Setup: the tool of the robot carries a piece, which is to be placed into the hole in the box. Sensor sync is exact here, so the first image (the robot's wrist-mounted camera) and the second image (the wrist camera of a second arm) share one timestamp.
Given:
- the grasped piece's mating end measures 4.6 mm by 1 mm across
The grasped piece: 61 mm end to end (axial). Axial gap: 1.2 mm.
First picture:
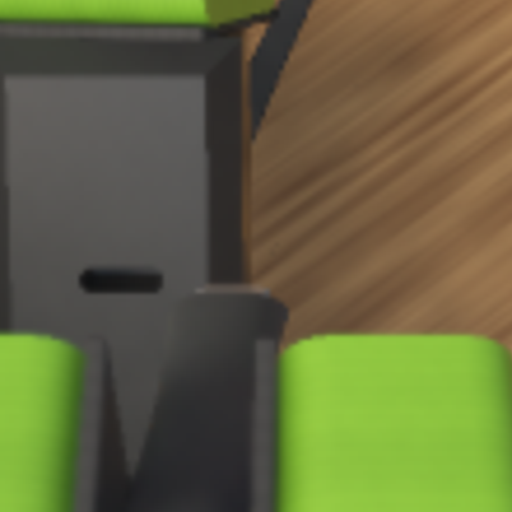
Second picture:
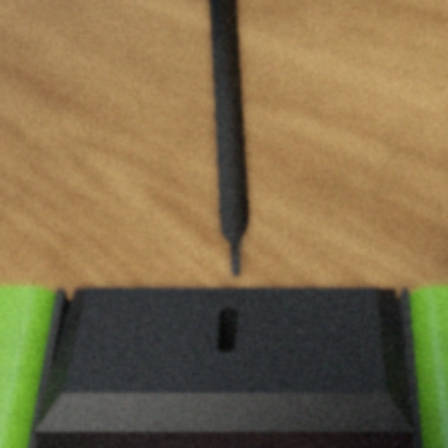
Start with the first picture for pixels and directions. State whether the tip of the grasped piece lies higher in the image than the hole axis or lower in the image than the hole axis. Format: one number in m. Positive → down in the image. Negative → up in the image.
0.0005
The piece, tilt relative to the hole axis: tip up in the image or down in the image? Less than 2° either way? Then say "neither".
neither
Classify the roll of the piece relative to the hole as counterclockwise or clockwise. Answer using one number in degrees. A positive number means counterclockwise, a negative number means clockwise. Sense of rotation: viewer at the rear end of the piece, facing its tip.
0
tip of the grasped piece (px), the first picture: [233, 293]
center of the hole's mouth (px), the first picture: [121, 280]
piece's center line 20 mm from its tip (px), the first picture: [216, 373]
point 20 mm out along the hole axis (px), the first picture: [85, 358]
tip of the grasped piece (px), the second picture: [237, 264]
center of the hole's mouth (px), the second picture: [227, 329]
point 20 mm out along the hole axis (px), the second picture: [214, 138]
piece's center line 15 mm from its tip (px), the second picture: [230, 127]
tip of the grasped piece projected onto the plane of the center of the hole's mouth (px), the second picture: [237, 273]
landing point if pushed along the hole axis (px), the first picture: [234, 289]
